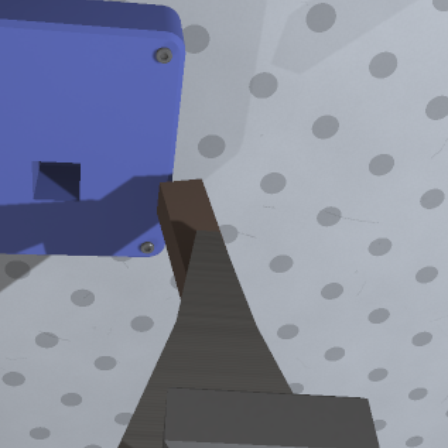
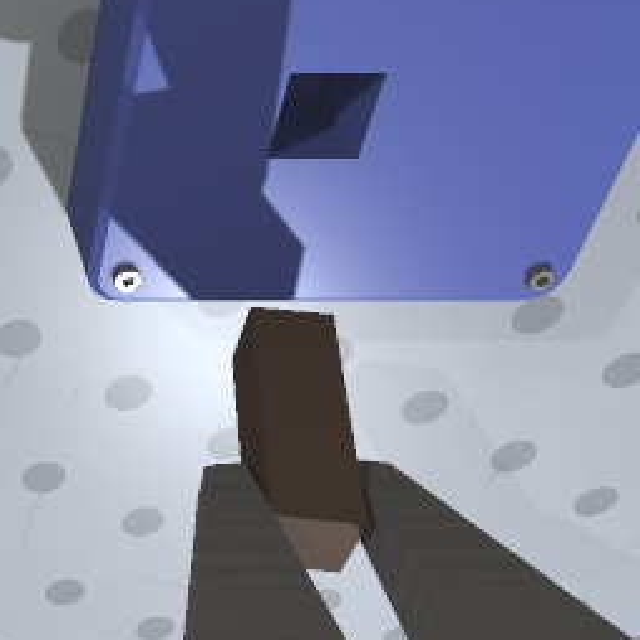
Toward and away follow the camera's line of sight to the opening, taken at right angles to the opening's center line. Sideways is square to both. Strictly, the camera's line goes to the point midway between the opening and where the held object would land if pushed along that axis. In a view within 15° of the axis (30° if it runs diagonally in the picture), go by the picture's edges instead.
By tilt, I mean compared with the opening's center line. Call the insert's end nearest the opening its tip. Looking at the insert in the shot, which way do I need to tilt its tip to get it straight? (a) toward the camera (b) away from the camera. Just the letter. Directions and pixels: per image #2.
b
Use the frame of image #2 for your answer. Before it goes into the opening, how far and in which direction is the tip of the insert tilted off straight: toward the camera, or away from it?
2° toward the camera
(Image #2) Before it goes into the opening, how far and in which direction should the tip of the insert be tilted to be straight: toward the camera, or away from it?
2° away from the camera
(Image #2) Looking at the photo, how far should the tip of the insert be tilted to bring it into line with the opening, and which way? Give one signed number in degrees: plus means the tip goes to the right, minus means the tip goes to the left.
-14°
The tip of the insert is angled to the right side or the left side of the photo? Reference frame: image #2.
It is angled to the right side.
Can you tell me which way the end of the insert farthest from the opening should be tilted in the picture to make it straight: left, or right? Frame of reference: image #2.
Right
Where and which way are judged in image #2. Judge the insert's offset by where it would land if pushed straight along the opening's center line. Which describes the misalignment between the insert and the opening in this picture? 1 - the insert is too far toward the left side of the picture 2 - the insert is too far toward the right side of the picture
1
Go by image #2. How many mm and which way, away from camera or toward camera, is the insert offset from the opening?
27.2 mm away from the camera.
